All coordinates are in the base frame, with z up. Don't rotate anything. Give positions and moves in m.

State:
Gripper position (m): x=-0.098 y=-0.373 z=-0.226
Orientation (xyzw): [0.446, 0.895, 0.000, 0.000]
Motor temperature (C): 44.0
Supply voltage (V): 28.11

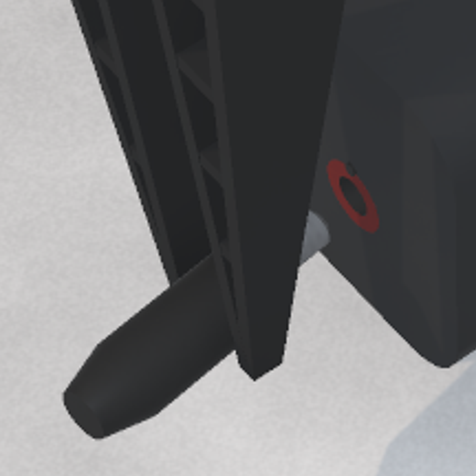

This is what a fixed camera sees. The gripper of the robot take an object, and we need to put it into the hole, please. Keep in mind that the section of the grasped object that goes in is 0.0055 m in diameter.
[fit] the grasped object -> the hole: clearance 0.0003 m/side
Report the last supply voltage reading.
28.11 V

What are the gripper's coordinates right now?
x=-0.098 y=-0.373 z=-0.226
